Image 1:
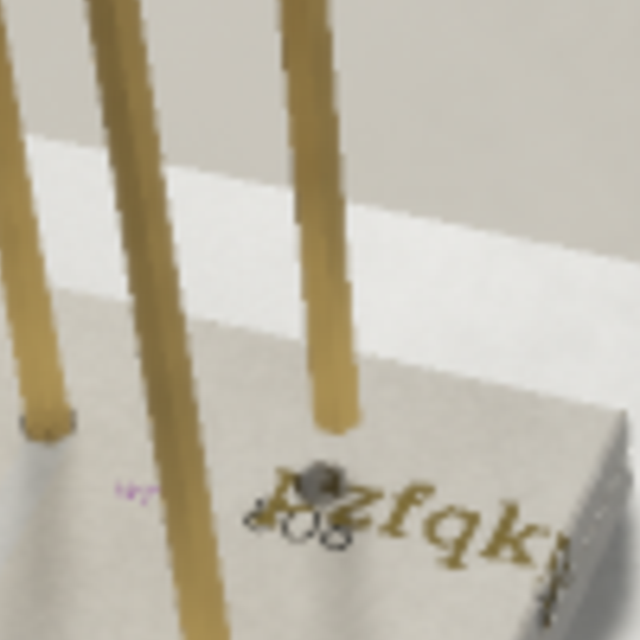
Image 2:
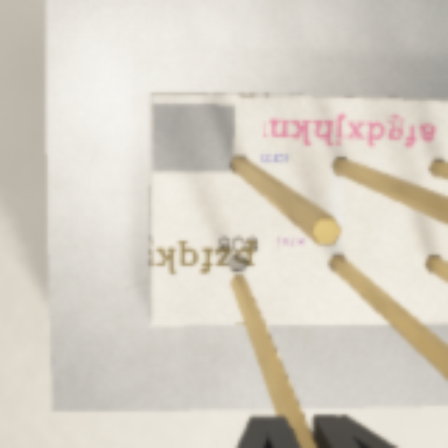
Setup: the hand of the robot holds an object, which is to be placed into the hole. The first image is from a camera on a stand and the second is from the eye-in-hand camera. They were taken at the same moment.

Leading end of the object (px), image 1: [336, 419]
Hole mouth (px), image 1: [320, 484]
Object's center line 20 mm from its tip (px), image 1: [317, 178]
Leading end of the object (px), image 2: [238, 282]
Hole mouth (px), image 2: [238, 263]
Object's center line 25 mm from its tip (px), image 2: [253, 320]
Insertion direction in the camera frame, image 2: [-0.05, -0.22, 0.97]
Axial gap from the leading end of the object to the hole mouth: 3 mm
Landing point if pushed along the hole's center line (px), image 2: [237, 279]
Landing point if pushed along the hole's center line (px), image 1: [340, 451]
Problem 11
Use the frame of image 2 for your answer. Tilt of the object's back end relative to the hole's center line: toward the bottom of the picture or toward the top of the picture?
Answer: Down
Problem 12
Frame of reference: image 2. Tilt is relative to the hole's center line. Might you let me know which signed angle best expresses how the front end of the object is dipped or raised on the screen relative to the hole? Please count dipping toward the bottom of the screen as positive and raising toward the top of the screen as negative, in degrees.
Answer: -2°
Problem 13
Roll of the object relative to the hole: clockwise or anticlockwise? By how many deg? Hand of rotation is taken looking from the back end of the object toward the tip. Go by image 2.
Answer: Unclear from this view: somewhere between 28° clockwise and 8° anticlockwise. A closer look or another angle would help.
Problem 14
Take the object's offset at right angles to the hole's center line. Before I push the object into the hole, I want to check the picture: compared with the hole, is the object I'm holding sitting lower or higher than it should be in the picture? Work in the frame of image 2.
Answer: lower
